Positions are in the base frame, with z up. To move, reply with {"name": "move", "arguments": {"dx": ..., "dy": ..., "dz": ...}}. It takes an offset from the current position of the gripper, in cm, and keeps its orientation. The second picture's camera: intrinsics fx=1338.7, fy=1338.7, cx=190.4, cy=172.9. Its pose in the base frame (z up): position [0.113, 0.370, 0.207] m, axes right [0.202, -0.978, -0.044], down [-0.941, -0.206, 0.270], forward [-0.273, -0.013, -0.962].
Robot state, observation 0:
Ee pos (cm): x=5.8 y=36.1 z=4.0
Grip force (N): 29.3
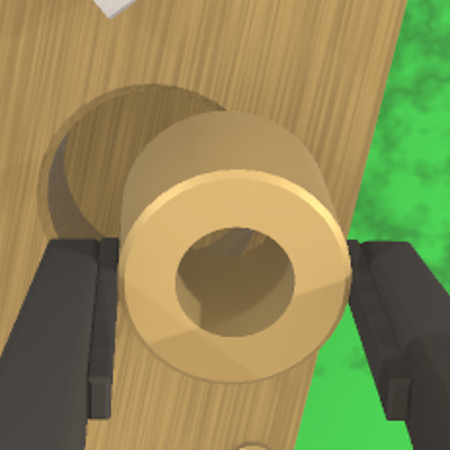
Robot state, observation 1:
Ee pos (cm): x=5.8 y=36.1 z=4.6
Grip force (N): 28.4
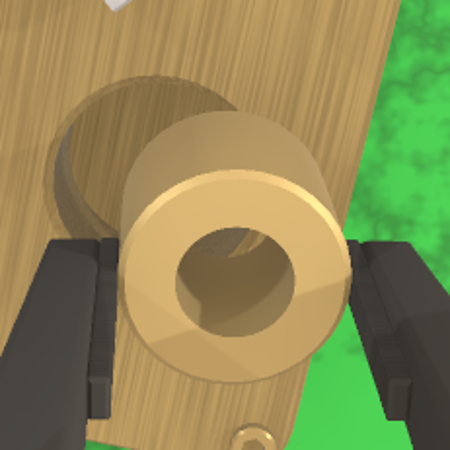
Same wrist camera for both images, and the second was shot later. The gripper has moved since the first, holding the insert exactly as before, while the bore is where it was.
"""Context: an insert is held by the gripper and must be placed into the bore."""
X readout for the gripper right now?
5.8
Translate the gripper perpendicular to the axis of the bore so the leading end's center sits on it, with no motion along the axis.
{"name": "move", "arguments": {"dx": -0.2, "dy": 1.0, "dz": 0.0}}
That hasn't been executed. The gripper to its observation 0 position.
{"name": "move", "arguments": {"dx": 0.0, "dy": 0.0, "dz": -0.6}}
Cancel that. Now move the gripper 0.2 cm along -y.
{"name": "move", "arguments": {"dx": 0.0, "dy": -0.2, "dz": 0.0}}
